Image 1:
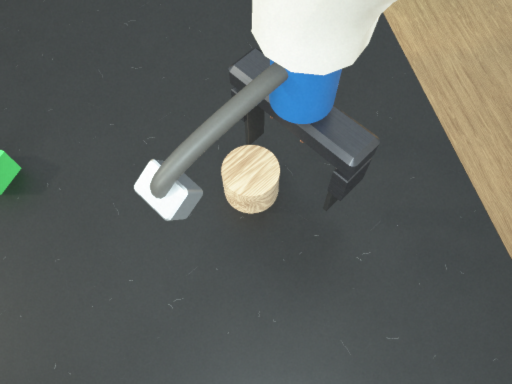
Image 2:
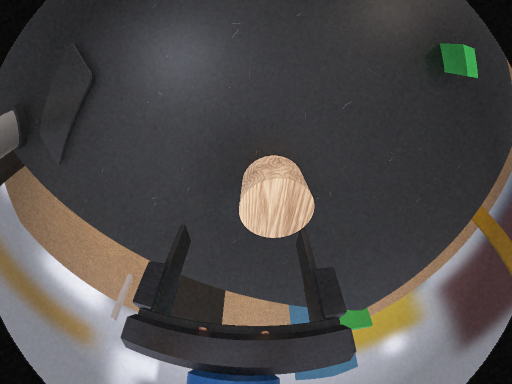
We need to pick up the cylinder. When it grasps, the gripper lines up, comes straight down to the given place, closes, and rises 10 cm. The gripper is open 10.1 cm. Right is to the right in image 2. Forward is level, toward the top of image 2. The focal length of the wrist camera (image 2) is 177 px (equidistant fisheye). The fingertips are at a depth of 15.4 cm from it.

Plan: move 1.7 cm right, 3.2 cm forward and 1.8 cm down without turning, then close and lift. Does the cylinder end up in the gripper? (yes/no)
yes

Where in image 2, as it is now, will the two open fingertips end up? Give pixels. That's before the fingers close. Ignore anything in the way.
(203, 193) and (316, 195)

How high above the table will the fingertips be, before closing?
2.1 cm

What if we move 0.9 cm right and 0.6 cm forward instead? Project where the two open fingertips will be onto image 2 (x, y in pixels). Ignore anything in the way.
(196, 229) and (308, 231)

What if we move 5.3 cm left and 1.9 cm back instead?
(149, 241) and (240, 249)

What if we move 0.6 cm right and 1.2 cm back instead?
(197, 242) and (301, 244)

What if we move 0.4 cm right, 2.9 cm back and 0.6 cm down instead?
(199, 248) and (295, 250)

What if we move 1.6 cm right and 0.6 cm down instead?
(205, 229) and (312, 230)

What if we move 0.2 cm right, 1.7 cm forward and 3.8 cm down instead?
(197, 195) and (295, 197)

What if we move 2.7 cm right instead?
(216, 234) and (325, 234)
